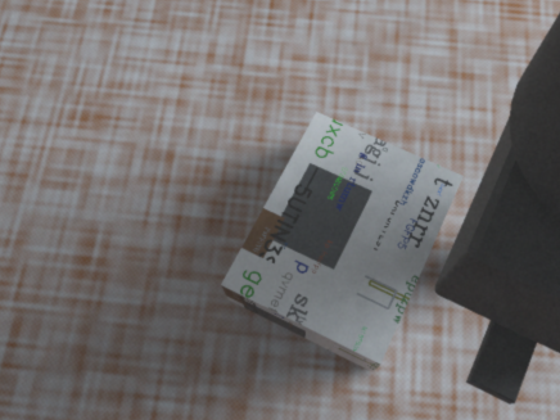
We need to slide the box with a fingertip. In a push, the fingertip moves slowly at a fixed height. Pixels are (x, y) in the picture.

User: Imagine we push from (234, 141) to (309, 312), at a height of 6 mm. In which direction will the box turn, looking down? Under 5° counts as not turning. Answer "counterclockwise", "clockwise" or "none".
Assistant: counterclockwise
